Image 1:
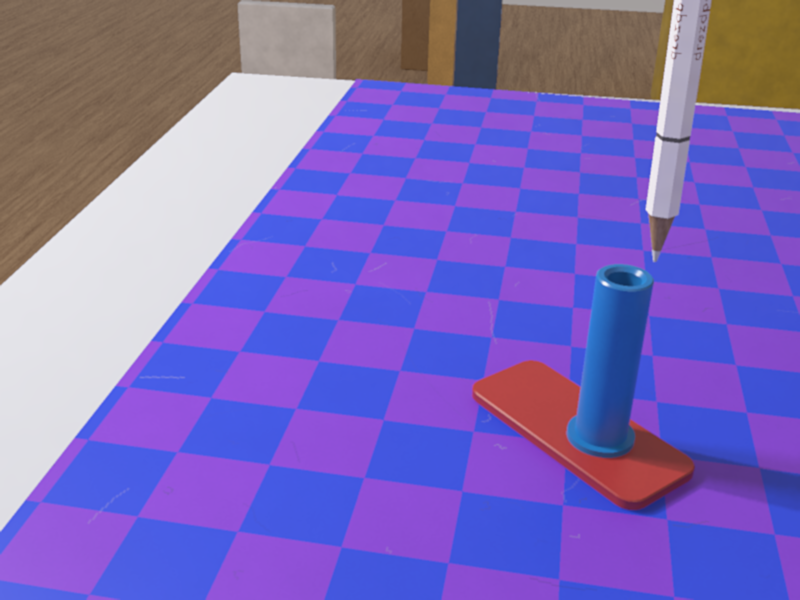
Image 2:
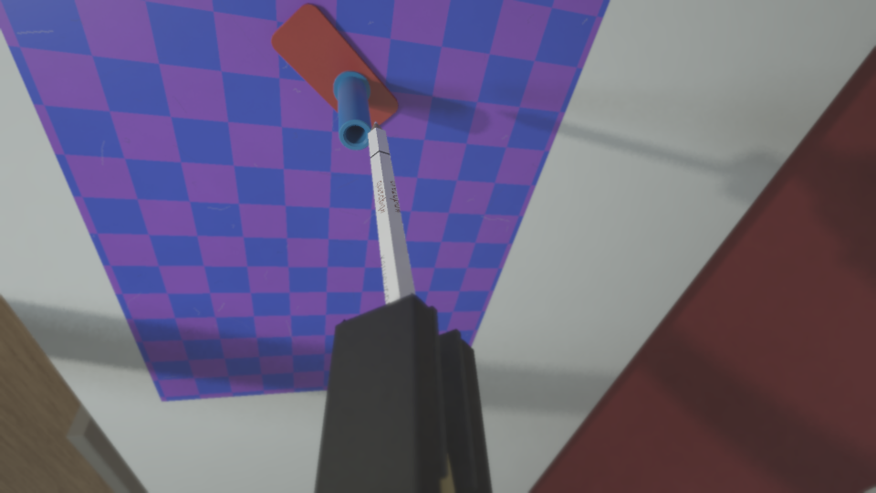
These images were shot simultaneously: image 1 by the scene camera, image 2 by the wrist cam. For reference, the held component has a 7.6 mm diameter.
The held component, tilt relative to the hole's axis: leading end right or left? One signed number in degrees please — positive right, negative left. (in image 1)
+1

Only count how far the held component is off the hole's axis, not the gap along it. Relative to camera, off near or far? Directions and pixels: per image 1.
Far

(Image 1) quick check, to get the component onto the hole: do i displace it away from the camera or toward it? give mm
toward the camera, 8 mm

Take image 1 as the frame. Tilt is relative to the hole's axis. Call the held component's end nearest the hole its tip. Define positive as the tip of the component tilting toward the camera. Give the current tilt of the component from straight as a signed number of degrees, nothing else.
2
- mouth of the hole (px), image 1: (625, 276)
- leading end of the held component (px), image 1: (655, 261)
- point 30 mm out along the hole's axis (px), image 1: (643, 157)
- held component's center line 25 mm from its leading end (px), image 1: (669, 162)
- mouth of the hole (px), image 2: (356, 135)
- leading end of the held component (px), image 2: (375, 122)
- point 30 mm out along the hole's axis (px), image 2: (359, 176)
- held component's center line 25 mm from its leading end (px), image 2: (379, 152)
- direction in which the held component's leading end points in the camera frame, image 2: [-0.18, -0.63, 0.76]
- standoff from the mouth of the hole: 1 mm
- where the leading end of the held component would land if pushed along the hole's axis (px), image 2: (375, 121)
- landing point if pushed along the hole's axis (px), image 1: (654, 265)

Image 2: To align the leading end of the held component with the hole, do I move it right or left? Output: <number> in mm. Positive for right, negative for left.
-8

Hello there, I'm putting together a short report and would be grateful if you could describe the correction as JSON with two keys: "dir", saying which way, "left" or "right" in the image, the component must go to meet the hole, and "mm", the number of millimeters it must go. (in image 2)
{"dir": "left", "mm": 8}
